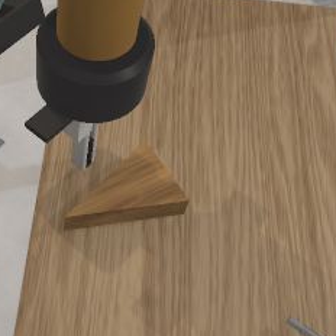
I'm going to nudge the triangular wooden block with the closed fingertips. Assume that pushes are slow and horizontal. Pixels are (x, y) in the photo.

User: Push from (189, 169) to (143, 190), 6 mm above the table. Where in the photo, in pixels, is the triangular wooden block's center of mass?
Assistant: (132, 192)

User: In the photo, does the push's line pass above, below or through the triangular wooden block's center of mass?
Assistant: Through it

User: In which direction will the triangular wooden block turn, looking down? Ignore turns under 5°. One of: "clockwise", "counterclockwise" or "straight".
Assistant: straight
